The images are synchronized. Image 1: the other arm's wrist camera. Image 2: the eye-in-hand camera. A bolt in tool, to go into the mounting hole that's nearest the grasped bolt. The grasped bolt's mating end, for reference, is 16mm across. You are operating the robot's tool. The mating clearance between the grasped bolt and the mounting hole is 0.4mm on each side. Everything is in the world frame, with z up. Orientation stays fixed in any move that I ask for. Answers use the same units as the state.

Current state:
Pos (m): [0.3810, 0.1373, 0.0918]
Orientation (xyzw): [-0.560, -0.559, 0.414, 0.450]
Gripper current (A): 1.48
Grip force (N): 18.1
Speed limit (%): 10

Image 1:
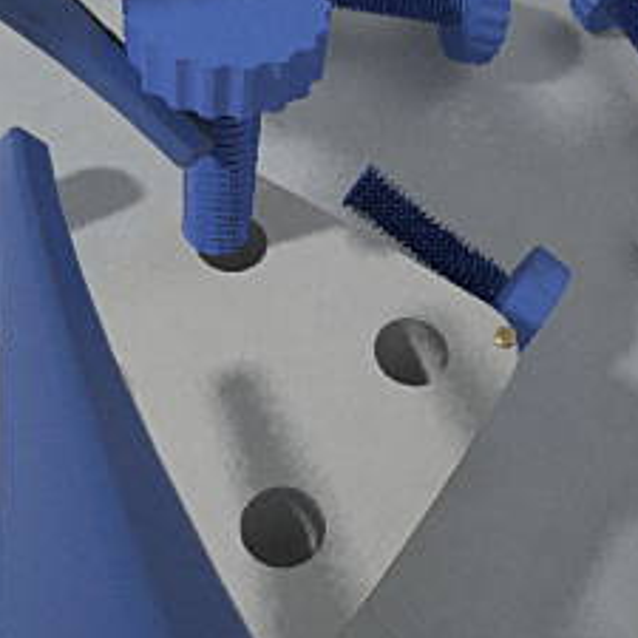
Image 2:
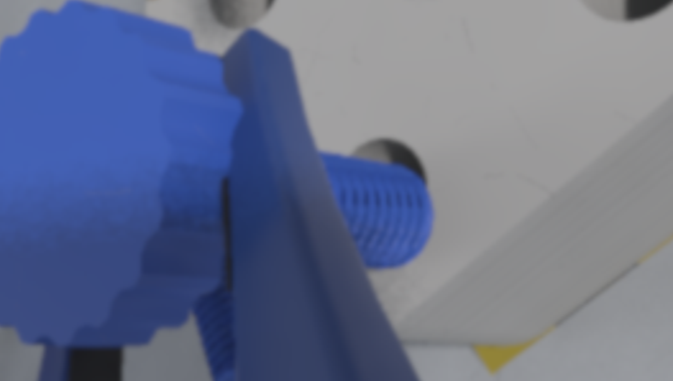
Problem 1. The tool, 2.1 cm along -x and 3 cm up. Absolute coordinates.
[0.3600, 0.1373, 0.1218]
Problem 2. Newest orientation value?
[-0.560, -0.559, 0.414, 0.450]
